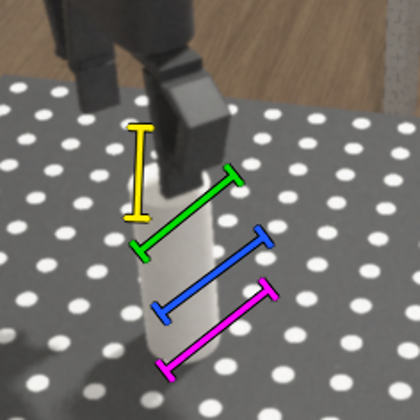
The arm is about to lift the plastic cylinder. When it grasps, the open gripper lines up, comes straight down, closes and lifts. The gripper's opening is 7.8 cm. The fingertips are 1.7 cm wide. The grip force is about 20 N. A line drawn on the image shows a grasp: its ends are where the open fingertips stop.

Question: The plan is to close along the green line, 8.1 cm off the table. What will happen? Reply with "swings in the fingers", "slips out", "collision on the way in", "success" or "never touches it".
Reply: success
